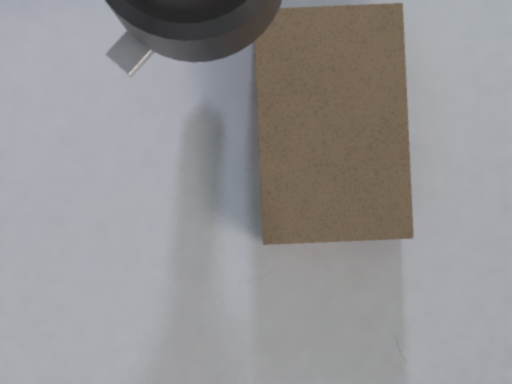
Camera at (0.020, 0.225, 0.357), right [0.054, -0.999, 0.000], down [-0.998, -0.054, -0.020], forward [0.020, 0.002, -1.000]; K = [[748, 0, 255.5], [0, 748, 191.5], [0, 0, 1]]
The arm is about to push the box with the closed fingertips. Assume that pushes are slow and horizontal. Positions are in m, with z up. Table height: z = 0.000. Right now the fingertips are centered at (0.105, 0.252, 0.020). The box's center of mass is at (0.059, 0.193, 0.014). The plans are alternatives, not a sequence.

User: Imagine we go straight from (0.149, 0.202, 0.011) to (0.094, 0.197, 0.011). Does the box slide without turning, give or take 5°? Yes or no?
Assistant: Yes

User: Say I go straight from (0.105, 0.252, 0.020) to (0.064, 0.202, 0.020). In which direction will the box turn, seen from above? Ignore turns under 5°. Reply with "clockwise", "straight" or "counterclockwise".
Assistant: clockwise

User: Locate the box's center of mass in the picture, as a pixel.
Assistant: (330, 127)
